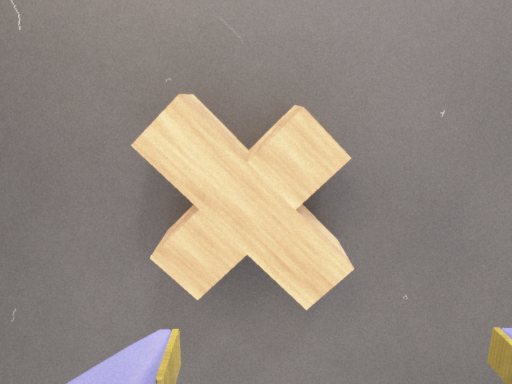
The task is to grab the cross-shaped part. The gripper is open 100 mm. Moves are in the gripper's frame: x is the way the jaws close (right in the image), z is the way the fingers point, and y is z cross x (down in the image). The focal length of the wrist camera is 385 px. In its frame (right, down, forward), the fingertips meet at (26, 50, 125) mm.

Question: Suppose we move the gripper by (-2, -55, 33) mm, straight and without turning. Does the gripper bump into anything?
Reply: Yes

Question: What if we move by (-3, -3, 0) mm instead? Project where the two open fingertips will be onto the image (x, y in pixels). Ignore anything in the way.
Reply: (171, 339) and (481, 337)
